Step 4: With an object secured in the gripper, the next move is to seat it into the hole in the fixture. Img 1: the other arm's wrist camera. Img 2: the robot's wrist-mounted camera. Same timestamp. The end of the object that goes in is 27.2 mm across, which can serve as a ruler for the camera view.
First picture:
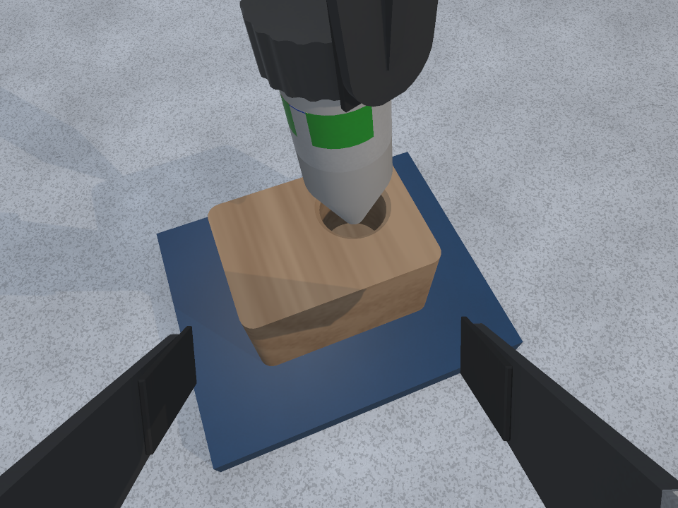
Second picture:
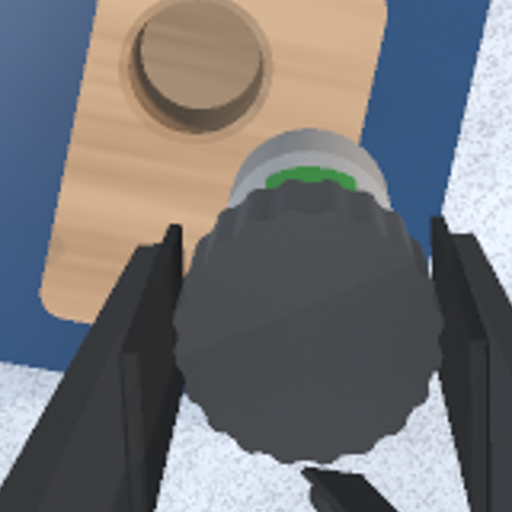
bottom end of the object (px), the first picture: (354, 216)
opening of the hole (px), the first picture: (352, 206)
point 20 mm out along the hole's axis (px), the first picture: (352, 177)
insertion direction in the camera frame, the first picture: [0.03, 0.49, 0.87]
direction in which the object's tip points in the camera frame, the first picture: [0.11, 0.50, 0.86]
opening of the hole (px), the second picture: (196, 68)
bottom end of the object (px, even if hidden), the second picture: (309, 167)
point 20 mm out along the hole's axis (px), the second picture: (192, 81)
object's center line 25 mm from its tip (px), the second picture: (309, 206)
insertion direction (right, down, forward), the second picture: [-0.08, -0.12, 0.99]
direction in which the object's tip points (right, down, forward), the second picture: [-0.02, -0.17, 0.98]
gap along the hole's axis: 32.6 mm
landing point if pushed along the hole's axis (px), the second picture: (300, 136)
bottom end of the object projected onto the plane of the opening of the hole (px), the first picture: (353, 261)
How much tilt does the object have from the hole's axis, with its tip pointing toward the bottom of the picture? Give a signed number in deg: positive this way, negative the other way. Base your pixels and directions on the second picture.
-3
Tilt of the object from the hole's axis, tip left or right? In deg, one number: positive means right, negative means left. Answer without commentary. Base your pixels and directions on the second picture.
4
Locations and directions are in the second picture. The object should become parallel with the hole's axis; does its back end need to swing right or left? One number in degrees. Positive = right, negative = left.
4
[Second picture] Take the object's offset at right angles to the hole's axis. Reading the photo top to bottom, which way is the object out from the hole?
Toward the bottom
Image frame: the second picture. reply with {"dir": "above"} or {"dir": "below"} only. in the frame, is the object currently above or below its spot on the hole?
{"dir": "below"}
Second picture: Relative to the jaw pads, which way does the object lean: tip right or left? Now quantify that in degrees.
0°
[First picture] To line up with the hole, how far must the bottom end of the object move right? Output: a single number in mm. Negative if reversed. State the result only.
-0.4
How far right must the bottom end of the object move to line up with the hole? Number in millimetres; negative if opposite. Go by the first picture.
-0.4
